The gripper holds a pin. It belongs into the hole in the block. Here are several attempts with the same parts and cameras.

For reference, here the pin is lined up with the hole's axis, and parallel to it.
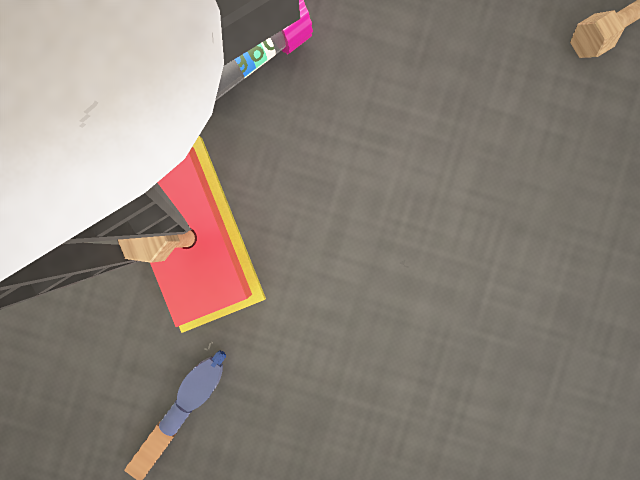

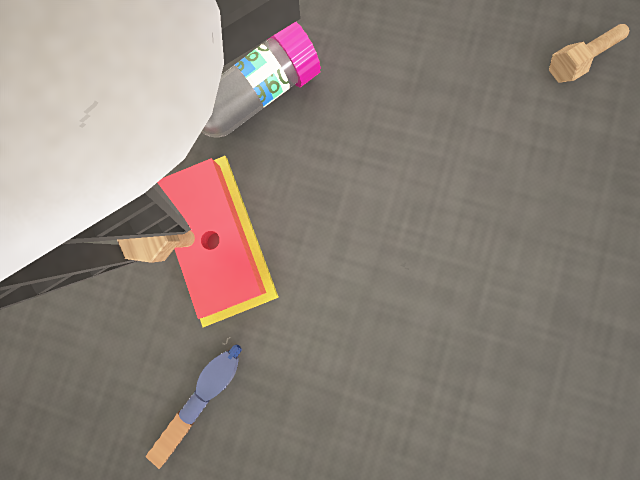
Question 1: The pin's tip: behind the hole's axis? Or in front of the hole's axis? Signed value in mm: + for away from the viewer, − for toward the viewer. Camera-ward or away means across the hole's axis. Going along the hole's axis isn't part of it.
1.4
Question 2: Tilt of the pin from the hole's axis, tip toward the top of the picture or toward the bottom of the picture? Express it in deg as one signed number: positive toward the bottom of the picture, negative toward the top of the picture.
-5
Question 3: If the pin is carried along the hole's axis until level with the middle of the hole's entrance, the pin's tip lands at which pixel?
(206, 243)

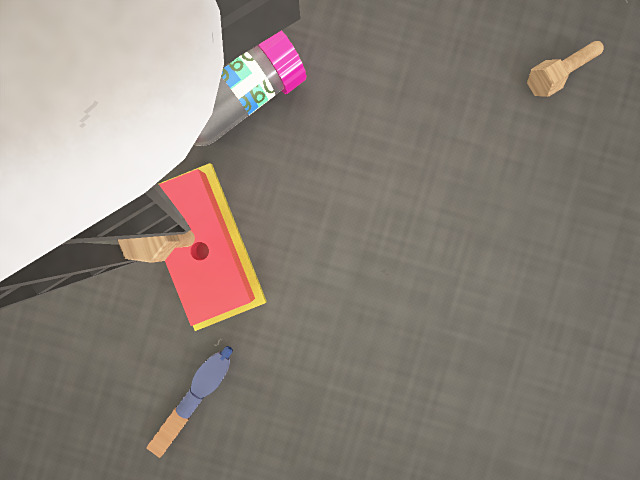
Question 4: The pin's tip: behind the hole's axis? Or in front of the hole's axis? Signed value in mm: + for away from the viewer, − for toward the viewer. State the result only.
-4.1
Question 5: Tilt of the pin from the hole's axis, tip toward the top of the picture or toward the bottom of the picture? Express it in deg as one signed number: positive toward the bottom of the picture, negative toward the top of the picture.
0
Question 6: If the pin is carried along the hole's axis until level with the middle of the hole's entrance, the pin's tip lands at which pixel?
(207, 238)

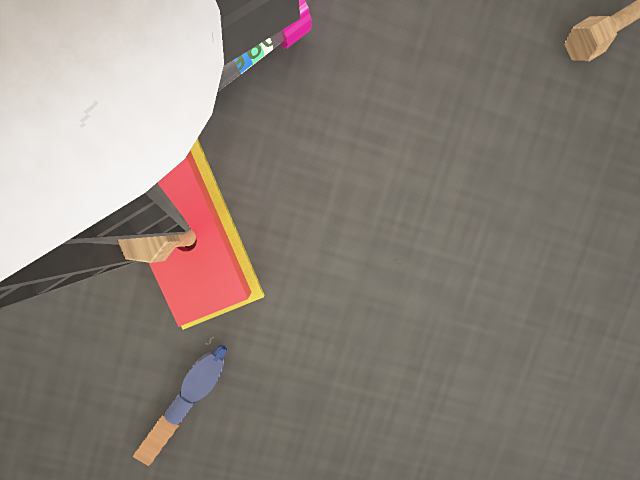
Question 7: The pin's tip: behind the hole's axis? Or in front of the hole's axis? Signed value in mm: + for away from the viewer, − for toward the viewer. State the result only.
-1.3
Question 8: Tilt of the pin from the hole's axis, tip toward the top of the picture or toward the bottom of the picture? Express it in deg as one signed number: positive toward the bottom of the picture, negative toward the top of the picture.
6
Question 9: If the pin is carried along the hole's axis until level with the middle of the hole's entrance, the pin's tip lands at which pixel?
(187, 237)

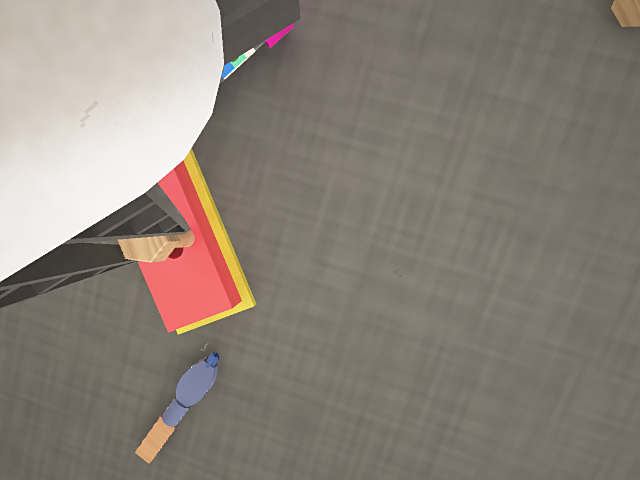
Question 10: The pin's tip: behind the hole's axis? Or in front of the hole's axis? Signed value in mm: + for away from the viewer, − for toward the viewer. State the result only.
-7.4
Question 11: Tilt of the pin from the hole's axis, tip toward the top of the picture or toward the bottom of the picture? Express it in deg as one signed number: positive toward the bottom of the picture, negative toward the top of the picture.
4
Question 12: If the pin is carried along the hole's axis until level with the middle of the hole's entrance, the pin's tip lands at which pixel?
(187, 237)

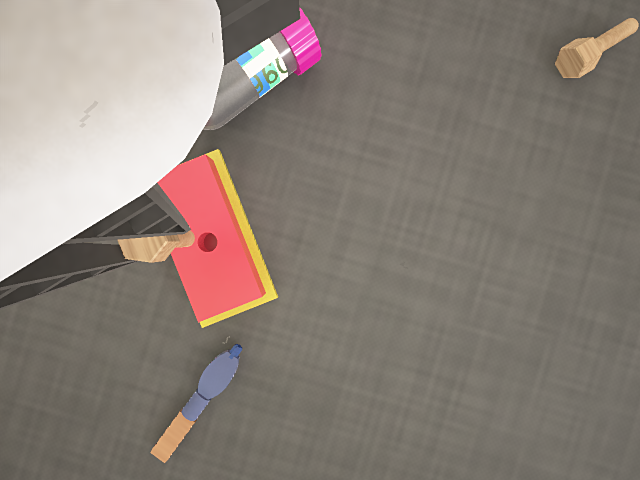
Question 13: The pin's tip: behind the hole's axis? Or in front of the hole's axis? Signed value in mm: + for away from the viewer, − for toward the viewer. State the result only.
3.8
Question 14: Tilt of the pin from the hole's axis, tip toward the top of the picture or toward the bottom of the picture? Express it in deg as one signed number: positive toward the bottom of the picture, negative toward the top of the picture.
0
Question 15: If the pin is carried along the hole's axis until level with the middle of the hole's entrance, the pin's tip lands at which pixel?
(199, 238)
